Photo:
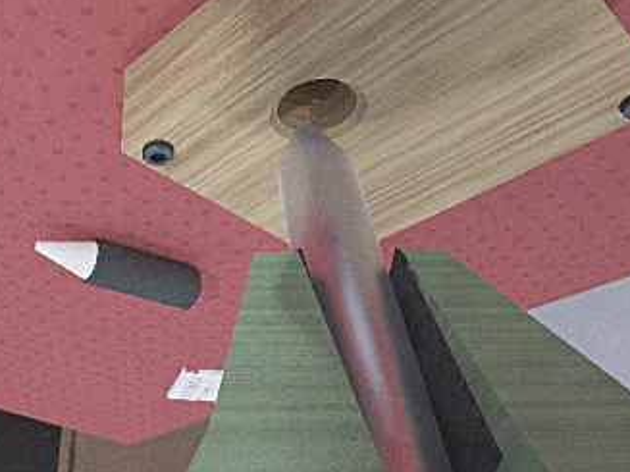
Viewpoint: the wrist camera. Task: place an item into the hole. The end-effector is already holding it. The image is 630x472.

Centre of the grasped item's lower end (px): (305, 135)
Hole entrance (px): (318, 112)
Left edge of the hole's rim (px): (279, 121)
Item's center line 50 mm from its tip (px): (378, 423)
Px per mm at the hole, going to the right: 5.2
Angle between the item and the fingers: 12 deg
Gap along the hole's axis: 1.7 mm
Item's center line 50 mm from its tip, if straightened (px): (384, 426)
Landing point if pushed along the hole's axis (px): (303, 128)
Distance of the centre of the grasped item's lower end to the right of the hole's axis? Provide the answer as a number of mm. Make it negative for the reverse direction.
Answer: -3.7
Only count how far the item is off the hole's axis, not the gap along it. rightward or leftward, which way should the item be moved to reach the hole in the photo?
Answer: rightward
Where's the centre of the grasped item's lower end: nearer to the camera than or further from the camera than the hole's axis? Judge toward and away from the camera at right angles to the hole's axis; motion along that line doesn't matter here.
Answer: Further
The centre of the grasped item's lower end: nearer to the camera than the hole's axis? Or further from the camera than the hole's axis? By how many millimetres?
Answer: Further, 3.7 mm
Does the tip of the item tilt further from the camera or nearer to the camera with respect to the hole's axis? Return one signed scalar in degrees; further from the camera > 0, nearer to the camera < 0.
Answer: 2
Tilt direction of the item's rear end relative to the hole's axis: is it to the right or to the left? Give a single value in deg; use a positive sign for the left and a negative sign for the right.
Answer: 1
